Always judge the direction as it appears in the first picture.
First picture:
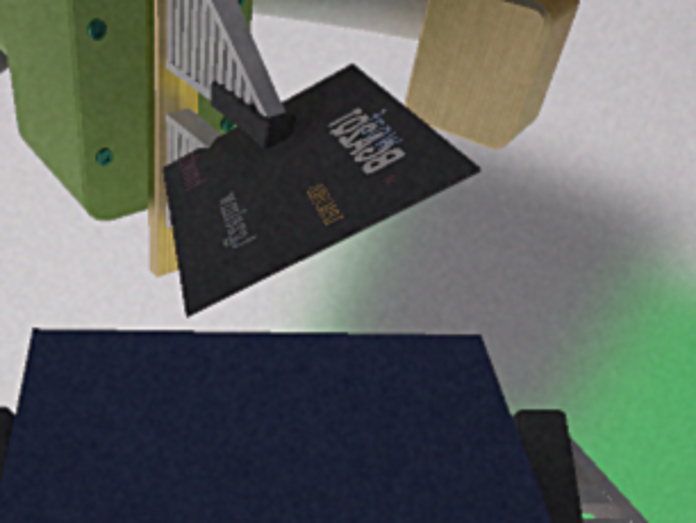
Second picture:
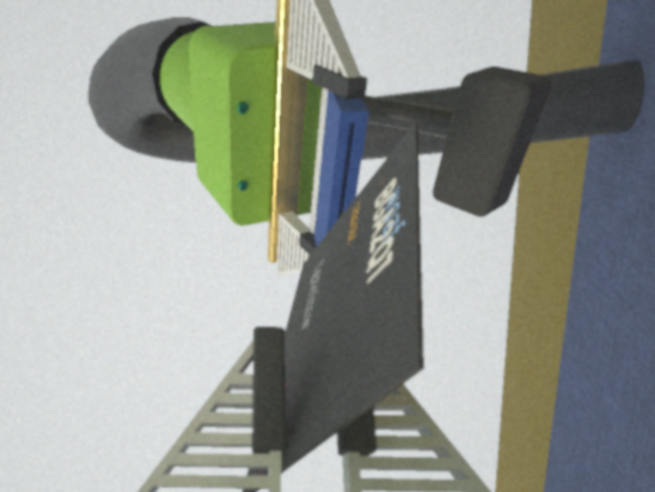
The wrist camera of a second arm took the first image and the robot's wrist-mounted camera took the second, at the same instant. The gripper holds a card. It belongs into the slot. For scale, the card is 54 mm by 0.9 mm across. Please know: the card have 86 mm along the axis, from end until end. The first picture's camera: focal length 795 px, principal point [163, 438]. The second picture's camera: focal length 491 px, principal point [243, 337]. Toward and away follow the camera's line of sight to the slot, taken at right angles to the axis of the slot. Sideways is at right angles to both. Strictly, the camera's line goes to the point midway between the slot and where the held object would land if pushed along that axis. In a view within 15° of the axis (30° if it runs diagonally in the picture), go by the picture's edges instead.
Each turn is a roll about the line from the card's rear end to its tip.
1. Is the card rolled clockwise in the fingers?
No
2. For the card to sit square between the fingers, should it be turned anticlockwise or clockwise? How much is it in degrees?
Clockwise, 27 degrees
